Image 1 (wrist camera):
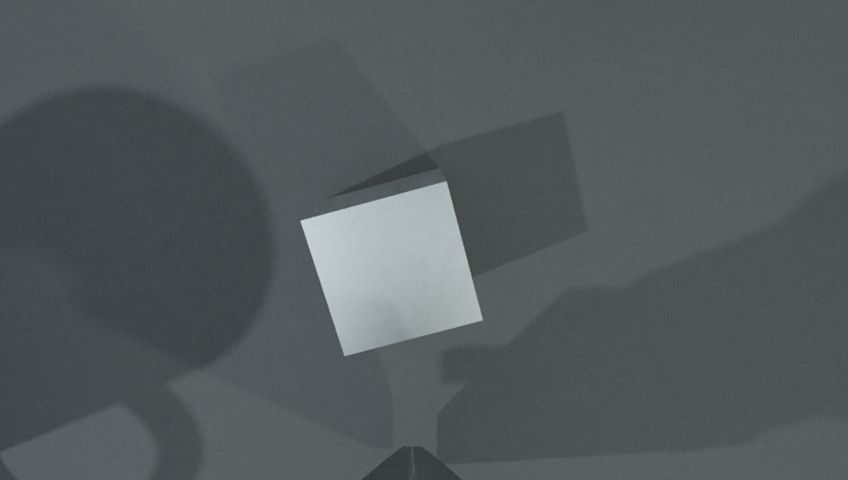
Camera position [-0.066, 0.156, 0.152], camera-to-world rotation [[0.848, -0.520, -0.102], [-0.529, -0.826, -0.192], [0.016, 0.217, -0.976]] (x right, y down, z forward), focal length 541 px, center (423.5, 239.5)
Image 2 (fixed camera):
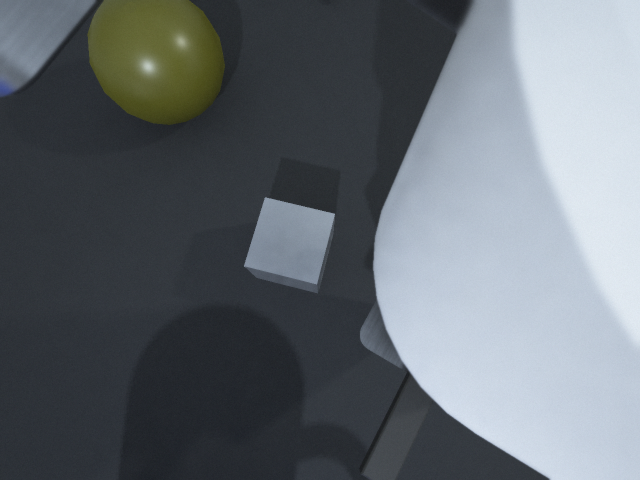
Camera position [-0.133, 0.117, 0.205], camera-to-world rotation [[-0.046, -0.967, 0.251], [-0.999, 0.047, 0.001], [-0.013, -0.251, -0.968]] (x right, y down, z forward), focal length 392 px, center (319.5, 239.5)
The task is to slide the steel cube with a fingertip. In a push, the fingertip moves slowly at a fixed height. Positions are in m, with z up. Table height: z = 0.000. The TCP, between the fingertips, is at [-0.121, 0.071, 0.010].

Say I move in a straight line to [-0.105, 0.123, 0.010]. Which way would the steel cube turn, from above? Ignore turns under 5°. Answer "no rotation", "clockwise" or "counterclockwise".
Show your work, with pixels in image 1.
The push goes from [412, 470] to [360, 300].
In image 1, it goes mostly up.
The center of mass is at [396, 253]. Projected to the push's height, it's at [397, 247].
The push's line passes left of the center of mass.
Pushing up, left of the center of mass, turns it clockwise.
Answer: clockwise
